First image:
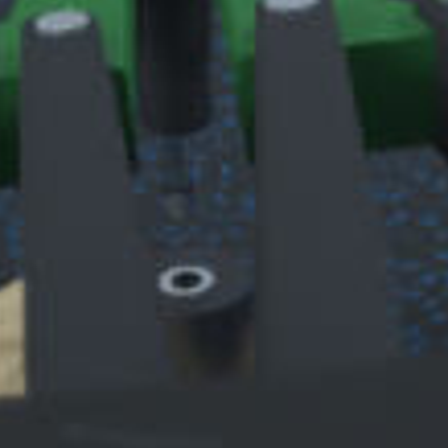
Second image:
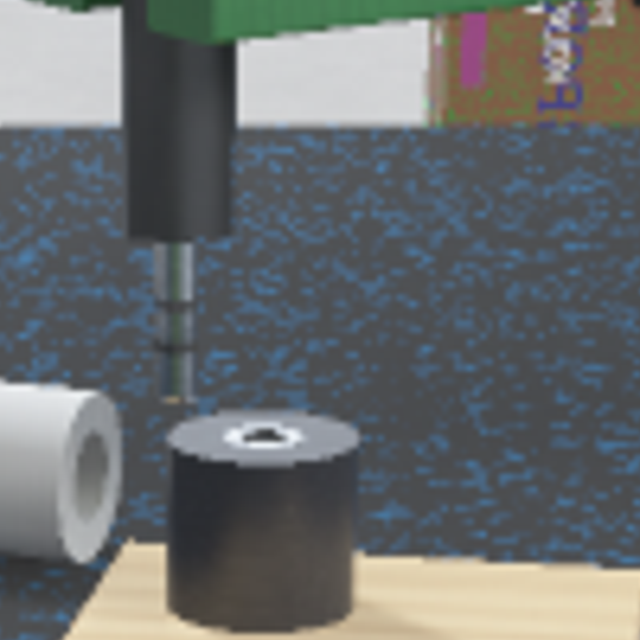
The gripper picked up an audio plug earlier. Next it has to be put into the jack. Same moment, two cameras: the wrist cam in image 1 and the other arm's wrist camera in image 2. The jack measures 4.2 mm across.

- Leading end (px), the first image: [179, 214]
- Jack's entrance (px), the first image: [186, 280]
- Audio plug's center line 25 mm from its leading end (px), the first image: [173, 38]
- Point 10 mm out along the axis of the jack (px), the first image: [178, 212]
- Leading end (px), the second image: [178, 400]
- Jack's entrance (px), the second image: [263, 436]
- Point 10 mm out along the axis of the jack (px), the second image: [266, 322]
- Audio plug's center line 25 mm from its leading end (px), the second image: [178, 98]
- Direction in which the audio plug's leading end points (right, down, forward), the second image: [0.03, 0.95, 0.32]
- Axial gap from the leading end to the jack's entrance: 5 mm
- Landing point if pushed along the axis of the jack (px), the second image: [177, 453]
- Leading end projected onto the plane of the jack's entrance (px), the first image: [183, 244]
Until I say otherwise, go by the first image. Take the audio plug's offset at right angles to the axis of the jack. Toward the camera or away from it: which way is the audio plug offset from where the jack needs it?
Away
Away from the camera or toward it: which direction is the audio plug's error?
Away from the camera.
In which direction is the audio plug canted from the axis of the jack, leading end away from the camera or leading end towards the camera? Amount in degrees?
Away, 2°
